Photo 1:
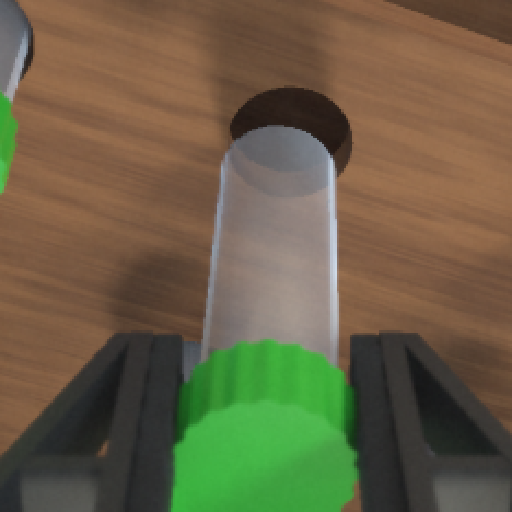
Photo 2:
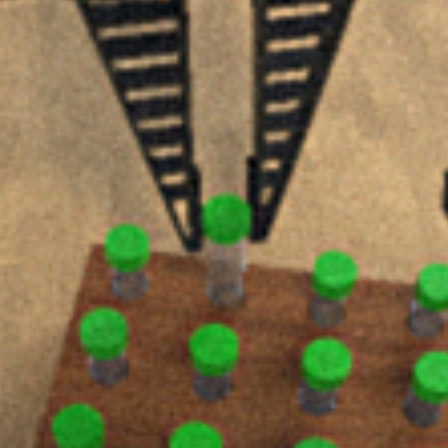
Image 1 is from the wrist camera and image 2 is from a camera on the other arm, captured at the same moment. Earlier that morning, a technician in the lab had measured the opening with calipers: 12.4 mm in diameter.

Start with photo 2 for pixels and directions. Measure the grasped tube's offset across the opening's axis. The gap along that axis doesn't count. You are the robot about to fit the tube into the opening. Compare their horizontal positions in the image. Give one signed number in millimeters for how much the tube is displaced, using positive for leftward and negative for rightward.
+1.0 mm
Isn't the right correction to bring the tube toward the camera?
No
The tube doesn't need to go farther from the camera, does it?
Yes, it does.
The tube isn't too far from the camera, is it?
No, it isn't.
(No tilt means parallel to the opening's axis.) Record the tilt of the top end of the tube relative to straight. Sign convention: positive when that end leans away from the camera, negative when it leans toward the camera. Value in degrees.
-2°
